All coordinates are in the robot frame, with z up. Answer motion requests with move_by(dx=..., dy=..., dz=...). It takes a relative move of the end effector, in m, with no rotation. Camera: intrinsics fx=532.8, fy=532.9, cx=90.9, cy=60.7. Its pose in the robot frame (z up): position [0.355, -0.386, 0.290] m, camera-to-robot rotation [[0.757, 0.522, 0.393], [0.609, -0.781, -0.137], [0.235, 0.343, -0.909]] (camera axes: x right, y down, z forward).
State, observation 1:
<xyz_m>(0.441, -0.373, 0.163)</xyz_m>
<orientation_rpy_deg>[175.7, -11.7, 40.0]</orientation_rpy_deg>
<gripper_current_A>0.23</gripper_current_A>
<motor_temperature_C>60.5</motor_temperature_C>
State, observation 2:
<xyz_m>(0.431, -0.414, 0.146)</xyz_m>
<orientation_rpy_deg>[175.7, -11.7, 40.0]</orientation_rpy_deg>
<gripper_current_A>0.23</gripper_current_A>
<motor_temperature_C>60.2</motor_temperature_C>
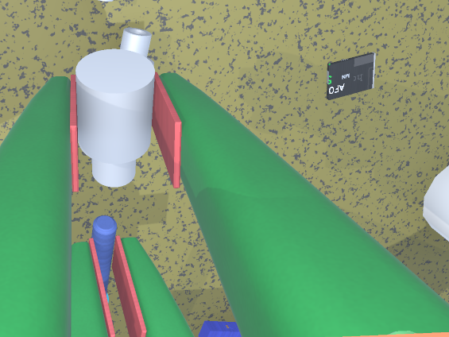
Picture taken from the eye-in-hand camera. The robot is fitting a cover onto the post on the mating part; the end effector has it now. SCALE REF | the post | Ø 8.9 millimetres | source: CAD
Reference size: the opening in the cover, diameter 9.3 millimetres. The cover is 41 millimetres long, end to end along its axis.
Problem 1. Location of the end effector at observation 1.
(0.441, -0.373, 0.163)

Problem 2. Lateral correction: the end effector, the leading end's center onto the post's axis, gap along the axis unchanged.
move_by(dx=0.000, dy=0.001, dz=-0.003)

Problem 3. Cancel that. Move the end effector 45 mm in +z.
move_by(dx=0.000, dy=0.000, dz=0.045)
